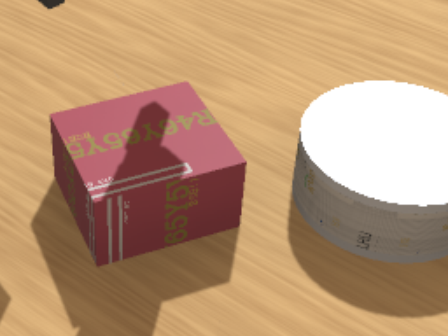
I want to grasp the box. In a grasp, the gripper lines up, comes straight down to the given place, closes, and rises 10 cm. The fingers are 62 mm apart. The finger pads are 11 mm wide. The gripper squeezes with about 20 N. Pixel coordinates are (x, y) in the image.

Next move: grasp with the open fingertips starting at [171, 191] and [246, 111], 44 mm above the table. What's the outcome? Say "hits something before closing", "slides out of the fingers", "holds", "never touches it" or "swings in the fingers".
never touches it
